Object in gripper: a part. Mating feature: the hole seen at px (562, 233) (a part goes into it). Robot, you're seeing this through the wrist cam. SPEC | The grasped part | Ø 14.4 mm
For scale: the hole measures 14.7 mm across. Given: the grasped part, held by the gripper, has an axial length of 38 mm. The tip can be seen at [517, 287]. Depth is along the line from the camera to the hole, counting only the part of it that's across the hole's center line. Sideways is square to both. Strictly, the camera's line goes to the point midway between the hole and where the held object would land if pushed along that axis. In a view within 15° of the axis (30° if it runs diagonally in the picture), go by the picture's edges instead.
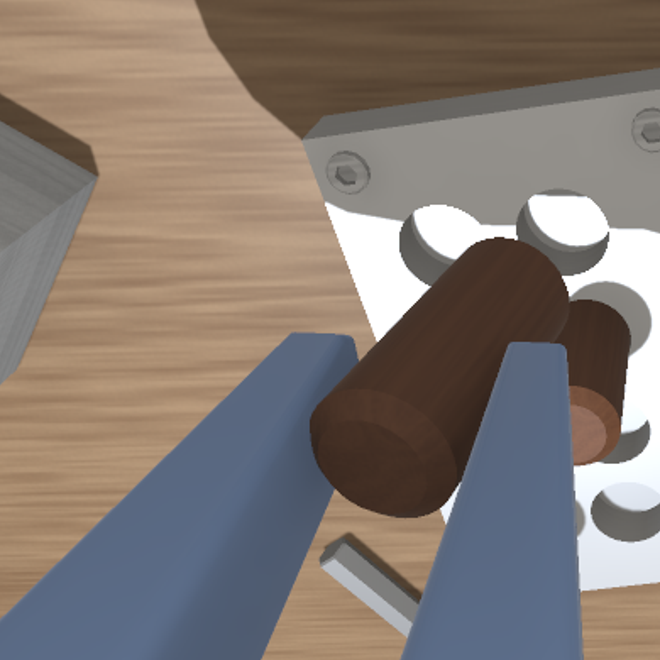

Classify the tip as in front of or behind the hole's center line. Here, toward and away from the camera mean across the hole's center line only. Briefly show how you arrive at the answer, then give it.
Tip at [517, 287], hole at [562, 233]
Gap along the axis ≈ 41.2 mm
Pushed straight in, it lands at [555, 165]
Its miss has a component of 62.4 px toward the viewer
Scale that way ≈ 6.05 px/mm
Offset = 62.4 / 6.05 = 10.3 mm
=> In front
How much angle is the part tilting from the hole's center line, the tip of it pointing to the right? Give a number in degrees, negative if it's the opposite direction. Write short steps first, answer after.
Tip at [517, 287]
30 mm back along its center line: [410, 421]
If it were straight, that would be at [473, 426]
The difference has a component of 63.0 px to the left
At about 10.73 px/mm, that's 63.0 / 10.73 = 5.9 mm
Its back end leans asin(5.9 / 30) = 11° that way, so its tip points to the right
=> 11
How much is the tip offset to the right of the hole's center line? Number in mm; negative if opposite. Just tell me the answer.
-3.9
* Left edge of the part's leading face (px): [476, 270]
